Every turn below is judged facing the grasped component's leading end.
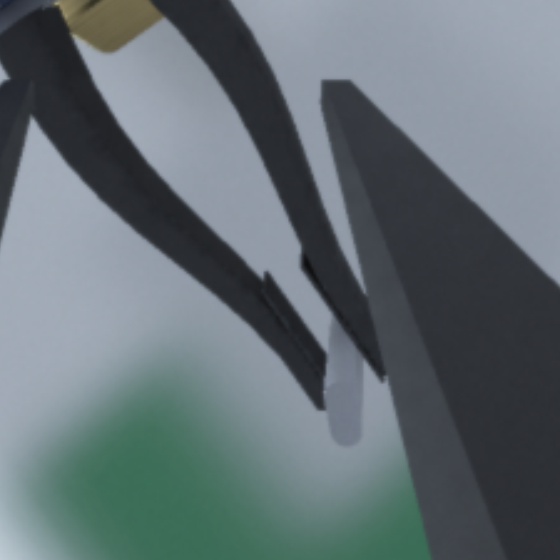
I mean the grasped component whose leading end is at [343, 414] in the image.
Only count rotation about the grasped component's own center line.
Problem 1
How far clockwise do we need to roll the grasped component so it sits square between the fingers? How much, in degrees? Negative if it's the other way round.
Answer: -24
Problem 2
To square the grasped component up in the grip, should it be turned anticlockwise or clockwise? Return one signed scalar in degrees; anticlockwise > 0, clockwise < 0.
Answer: +24
